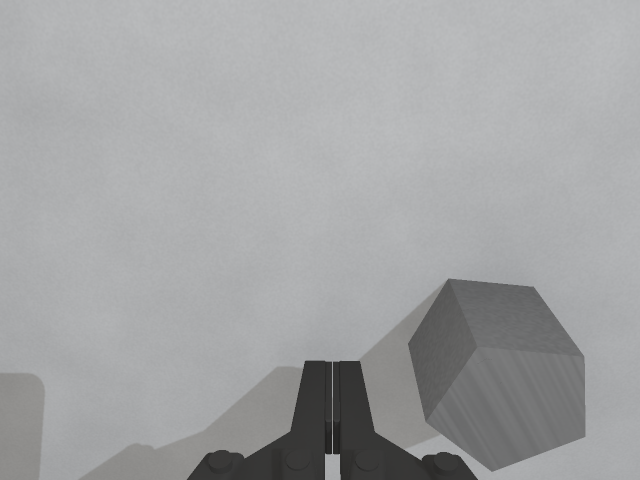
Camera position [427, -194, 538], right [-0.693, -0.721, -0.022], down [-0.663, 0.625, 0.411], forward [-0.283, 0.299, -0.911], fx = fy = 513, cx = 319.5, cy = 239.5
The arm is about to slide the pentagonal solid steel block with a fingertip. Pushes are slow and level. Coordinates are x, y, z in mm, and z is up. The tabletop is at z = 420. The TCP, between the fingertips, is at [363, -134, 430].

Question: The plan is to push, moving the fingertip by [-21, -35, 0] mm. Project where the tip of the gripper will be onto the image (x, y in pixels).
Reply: [491, 351]

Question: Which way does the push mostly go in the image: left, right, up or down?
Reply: right

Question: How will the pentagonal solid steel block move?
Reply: It slides along with almost no turn.
